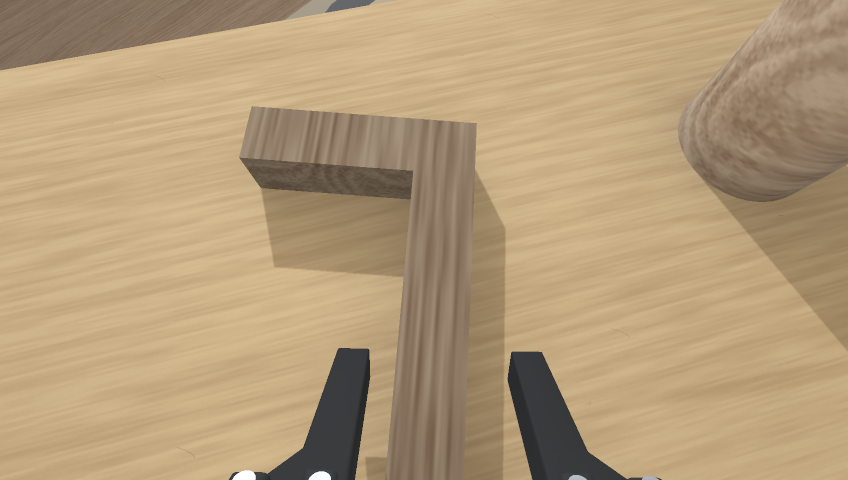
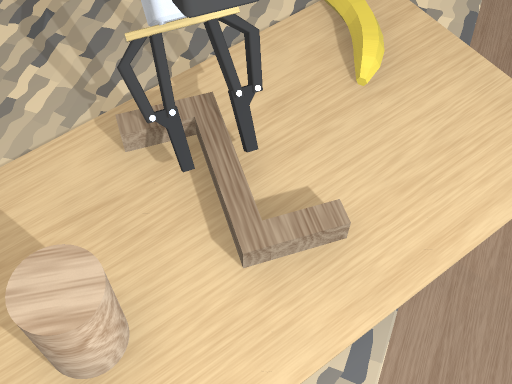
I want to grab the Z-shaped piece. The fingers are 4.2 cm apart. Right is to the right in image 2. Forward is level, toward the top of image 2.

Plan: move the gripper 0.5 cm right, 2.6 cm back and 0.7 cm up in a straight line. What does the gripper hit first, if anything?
Nothing
